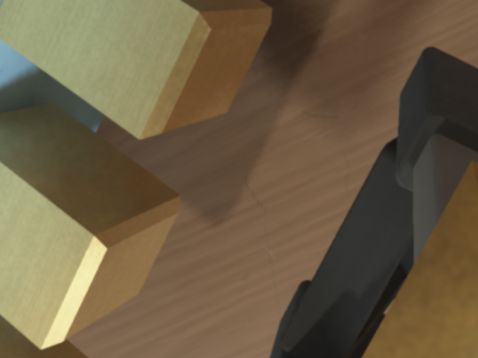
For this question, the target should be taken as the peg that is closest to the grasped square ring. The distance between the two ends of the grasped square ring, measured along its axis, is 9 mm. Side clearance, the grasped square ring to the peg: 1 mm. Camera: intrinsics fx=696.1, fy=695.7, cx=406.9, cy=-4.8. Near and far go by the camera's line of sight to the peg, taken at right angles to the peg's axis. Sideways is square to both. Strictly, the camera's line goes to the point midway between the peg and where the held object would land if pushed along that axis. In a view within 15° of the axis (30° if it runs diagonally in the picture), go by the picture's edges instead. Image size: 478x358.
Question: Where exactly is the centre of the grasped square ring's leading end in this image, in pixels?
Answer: (373, 210)
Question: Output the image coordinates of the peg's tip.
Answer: (219, 74)
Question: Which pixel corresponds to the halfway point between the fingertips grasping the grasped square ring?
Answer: (406, 217)
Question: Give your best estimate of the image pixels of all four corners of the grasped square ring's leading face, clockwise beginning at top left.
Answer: (384, 143), (451, 101), (365, 257), (274, 349)
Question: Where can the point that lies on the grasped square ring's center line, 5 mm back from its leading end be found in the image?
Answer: (399, 228)
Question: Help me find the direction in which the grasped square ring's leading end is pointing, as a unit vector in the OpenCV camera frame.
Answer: [-0.83, -0.48, 0.27]
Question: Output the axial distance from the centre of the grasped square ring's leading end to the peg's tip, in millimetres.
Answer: 35 mm
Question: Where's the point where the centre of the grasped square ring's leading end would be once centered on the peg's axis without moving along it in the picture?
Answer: (387, 185)
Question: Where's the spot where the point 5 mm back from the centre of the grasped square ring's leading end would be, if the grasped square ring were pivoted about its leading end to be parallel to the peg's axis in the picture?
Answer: (399, 228)
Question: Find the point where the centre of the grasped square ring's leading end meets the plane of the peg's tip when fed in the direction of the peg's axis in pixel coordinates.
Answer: (205, 96)
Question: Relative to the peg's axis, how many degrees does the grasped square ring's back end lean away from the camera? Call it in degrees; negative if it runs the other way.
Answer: -0.5
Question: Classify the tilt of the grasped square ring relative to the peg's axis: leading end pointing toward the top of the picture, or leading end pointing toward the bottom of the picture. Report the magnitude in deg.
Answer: Up, 0.5°
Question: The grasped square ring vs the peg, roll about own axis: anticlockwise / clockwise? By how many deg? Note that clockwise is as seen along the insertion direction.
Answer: Anticlockwise, 0.8°
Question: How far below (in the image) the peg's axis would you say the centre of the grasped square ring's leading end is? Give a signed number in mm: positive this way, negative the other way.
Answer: 4
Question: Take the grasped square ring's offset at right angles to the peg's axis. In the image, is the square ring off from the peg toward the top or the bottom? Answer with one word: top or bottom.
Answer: bottom
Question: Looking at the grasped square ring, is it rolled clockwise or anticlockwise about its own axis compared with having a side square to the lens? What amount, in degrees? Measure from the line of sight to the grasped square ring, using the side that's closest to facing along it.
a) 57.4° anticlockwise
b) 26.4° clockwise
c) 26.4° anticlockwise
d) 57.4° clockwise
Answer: c
